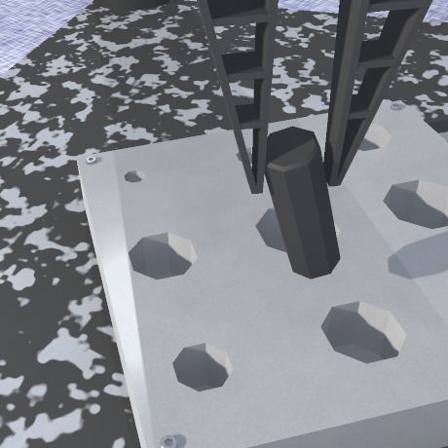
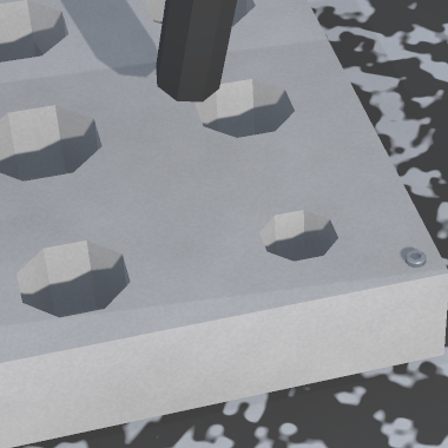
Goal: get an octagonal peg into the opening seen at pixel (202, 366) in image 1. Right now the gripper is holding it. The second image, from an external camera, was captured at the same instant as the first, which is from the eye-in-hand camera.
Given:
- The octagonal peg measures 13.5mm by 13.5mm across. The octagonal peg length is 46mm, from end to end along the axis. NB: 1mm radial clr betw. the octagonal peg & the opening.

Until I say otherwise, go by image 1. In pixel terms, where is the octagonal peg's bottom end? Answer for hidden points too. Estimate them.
(314, 259)

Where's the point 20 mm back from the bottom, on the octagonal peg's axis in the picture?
(304, 215)

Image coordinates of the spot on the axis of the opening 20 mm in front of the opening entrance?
(201, 317)

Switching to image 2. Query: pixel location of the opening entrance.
(298, 235)

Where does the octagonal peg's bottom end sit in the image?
(187, 79)

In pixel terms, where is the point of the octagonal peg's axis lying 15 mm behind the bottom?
(195, 33)

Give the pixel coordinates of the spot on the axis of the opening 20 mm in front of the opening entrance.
(297, 159)

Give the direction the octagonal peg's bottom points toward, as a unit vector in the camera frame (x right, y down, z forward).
[-0.22, 0.53, 0.82]

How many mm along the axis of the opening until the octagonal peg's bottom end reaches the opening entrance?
17.4 mm

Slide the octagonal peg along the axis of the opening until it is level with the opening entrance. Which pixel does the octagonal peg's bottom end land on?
(192, 143)

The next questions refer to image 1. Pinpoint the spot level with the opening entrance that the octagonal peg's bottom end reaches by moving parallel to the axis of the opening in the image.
(308, 301)

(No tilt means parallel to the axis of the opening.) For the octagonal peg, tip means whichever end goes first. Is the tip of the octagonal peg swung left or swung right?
It's swung right.

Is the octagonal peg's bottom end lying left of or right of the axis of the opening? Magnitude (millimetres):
Right, 28.8 mm

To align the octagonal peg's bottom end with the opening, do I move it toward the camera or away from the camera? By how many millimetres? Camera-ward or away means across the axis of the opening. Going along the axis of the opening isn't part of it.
Toward, 27.9 mm

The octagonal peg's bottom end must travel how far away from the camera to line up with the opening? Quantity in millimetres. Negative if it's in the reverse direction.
-27.9

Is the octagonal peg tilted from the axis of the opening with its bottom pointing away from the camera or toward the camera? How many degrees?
Away, 13°

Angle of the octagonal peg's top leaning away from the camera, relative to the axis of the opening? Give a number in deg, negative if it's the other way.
-13

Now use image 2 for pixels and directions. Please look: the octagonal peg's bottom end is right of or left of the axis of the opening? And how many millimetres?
Left, 22.0 mm

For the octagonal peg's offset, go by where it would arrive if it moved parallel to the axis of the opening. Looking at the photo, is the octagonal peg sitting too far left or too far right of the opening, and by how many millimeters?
Too far left, 22.0 mm
